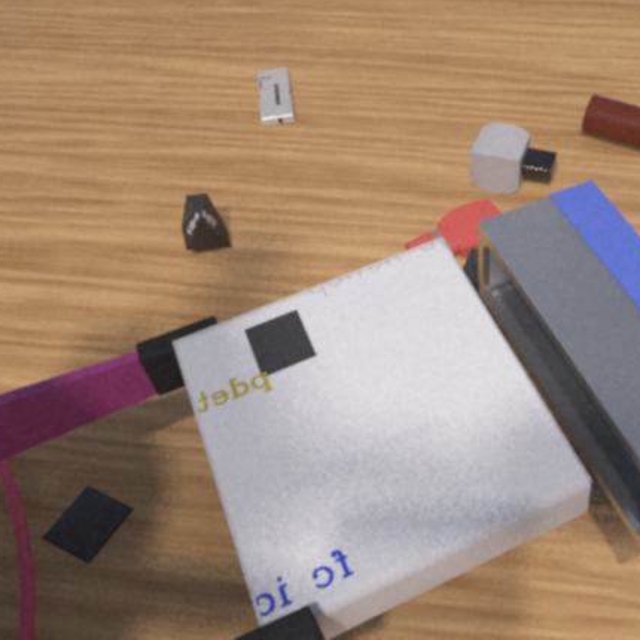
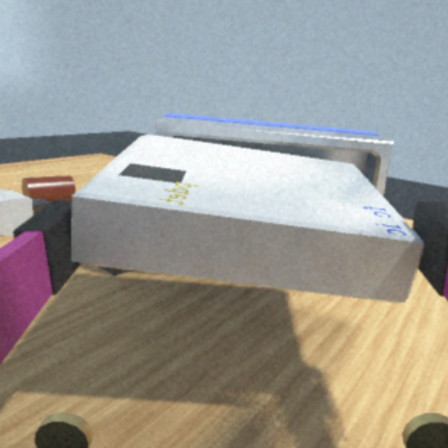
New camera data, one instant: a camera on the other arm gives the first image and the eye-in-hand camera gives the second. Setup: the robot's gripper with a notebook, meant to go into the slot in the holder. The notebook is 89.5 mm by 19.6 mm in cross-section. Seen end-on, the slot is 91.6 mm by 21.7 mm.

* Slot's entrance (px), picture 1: (556, 379)
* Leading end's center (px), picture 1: (509, 363)
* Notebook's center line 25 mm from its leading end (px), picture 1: (428, 399)
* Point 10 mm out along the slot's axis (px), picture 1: (524, 391)
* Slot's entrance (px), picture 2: (271, 169)
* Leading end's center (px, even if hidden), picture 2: (247, 172)
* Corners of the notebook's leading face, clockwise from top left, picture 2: (142, 135), (355, 166), (346, 206), (140, 177)
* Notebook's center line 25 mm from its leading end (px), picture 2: (248, 188)
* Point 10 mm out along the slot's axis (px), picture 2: (272, 173)
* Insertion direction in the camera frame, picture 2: [-0.01, -0.32, 0.95]
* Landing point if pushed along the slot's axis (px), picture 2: (247, 168)
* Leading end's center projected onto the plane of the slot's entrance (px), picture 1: (539, 352)
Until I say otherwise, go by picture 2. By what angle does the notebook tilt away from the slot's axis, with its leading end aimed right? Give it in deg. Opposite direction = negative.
0
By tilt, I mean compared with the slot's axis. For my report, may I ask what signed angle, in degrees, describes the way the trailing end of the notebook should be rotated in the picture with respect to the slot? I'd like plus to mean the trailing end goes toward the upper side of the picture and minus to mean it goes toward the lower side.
+3°
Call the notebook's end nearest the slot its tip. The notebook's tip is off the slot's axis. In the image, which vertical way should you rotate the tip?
Down
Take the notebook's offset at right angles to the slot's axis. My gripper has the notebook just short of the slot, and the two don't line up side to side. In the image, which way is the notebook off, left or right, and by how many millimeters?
Left, 10.4 mm
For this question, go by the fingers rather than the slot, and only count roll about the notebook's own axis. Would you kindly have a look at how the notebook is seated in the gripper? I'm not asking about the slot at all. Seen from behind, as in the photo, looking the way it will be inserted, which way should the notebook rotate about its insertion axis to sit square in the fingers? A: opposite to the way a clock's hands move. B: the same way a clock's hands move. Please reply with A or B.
A
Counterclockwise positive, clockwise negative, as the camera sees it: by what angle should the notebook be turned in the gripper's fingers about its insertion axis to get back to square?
8°
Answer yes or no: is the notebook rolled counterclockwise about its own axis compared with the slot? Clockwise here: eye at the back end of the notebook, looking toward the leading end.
No
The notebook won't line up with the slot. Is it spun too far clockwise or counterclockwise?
It's spun 3° too far clockwise.
